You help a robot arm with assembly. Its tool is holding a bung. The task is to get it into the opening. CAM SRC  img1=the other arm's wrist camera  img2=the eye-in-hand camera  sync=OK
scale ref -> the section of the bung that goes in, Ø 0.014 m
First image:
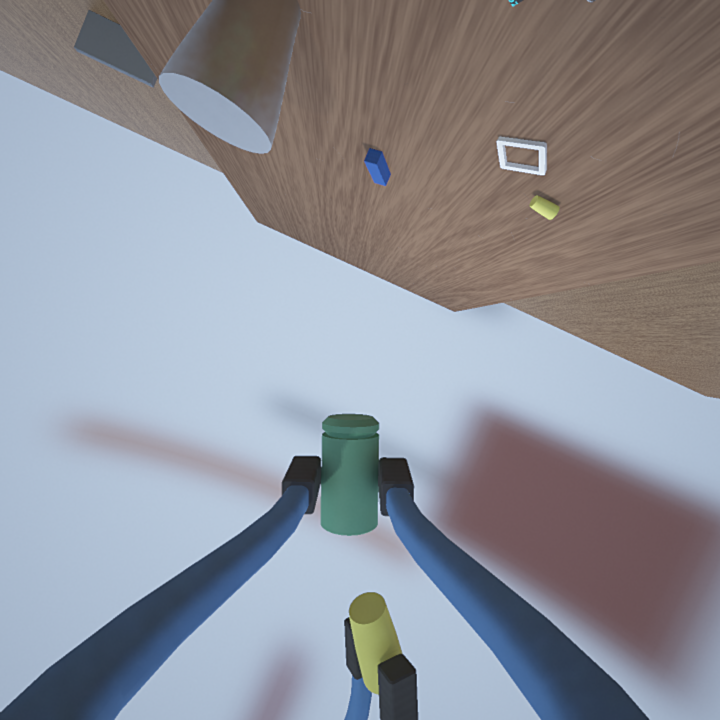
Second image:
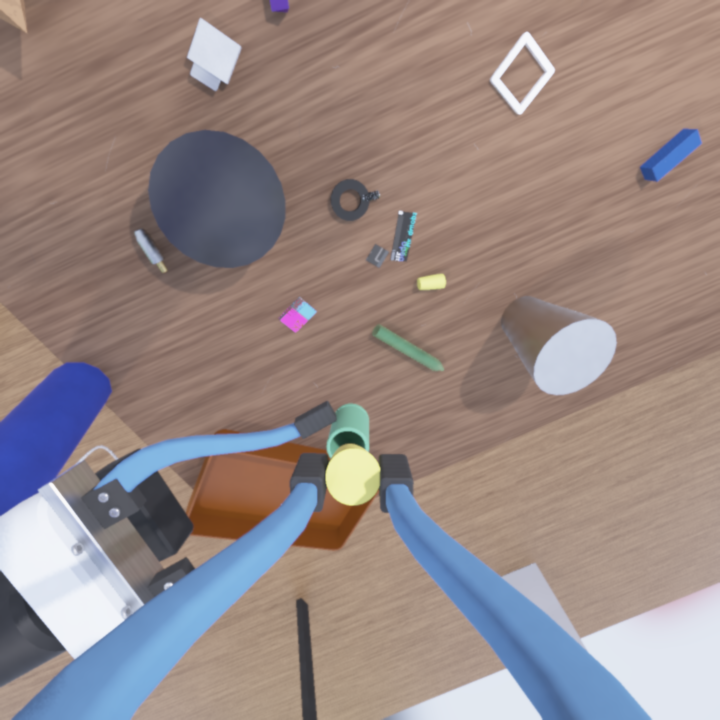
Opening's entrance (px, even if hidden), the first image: (349, 523)
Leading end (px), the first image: (367, 607)
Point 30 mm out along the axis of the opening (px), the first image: (347, 623)
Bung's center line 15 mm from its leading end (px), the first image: (377, 644)
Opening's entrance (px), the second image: (347, 447)
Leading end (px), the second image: (349, 462)
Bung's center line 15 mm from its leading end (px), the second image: (351, 469)
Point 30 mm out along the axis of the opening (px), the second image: (343, 486)
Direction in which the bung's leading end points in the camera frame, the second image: [-0.06, 0.11, 0.99]
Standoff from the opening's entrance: 28.6 mm
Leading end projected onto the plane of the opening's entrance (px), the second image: (353, 429)
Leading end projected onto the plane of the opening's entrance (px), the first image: (368, 516)

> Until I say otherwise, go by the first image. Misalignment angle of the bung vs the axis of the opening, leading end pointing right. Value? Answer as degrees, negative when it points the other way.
-13.9

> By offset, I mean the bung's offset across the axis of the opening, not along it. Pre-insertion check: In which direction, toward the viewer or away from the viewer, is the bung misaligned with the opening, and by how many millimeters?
Away from the viewer, 5.7 mm

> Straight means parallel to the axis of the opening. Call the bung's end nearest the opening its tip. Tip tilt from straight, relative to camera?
13.2° toward the camera.

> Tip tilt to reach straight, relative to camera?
13.2° away from the camera.
